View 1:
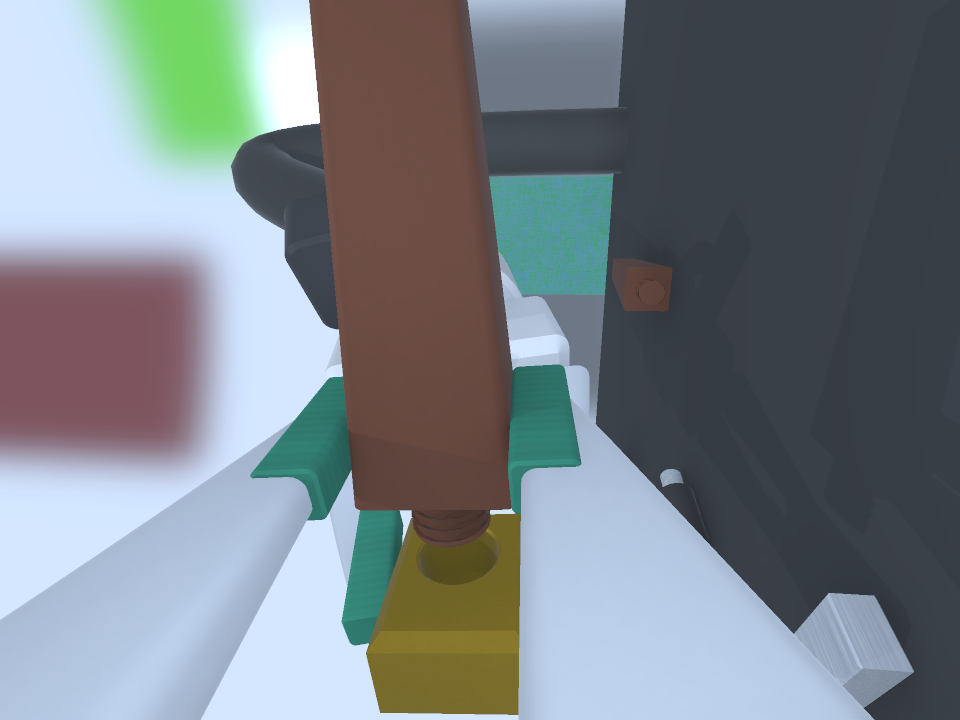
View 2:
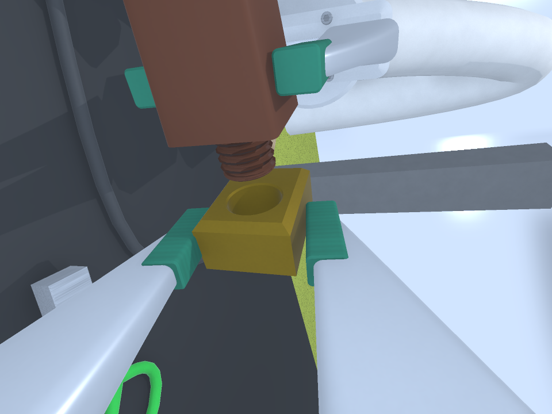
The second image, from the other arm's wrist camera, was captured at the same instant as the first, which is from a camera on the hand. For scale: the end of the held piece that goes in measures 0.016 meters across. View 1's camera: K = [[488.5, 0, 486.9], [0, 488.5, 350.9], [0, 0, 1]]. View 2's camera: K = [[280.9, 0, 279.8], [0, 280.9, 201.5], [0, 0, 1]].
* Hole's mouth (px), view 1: [458, 551]
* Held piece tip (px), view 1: [452, 521]
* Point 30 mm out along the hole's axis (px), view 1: [441, 425]
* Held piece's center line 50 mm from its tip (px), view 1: [426, 276]
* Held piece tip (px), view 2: [250, 169]
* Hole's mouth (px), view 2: [254, 197]
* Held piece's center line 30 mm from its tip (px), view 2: [221, 55]
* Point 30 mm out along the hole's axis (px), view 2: [231, 96]
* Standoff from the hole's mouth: 9 mm
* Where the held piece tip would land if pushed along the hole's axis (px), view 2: [255, 194]
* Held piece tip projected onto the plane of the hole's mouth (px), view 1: [457, 557]
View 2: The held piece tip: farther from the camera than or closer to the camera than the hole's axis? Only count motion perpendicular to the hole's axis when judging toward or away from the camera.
Farther
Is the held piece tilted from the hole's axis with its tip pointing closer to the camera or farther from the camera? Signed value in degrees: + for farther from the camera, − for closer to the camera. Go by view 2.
0
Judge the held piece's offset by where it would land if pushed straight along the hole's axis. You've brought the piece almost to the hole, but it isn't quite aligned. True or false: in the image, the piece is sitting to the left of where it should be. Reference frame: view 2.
False
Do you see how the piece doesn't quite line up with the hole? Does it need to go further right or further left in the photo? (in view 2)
It needs to go further left.
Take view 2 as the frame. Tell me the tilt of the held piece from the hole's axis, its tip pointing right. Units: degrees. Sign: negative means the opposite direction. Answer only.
1
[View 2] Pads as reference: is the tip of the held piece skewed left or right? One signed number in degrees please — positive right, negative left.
1
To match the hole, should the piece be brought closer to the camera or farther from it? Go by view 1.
Farther
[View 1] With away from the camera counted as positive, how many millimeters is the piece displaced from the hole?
-2 mm
